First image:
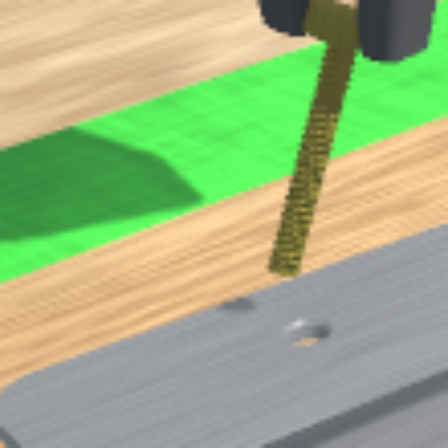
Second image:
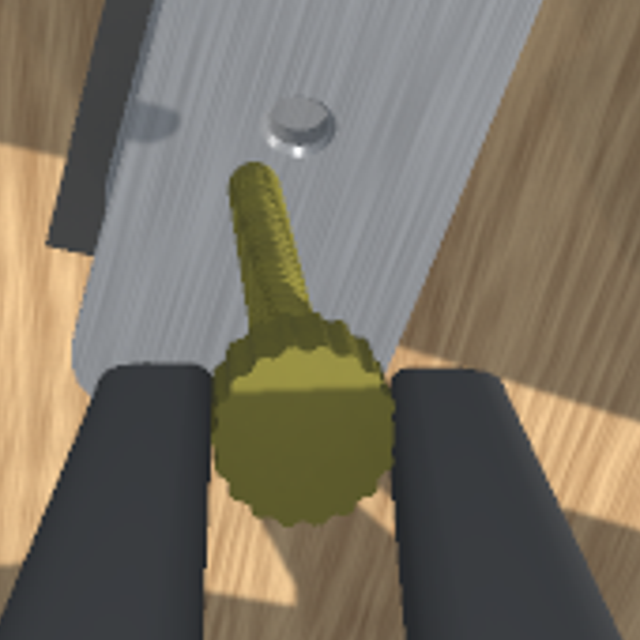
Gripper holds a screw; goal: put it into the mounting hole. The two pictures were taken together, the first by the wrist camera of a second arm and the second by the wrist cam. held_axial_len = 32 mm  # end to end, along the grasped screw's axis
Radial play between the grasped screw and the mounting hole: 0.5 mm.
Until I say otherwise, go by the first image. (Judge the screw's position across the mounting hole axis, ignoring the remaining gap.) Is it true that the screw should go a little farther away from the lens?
No

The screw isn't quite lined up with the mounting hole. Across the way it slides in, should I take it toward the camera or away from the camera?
toward

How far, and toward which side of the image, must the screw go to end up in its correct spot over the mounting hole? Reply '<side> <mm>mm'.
right 2mm

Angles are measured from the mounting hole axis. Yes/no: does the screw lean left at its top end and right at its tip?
no

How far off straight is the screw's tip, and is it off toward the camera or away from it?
9°, toward the camera

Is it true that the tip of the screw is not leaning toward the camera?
No
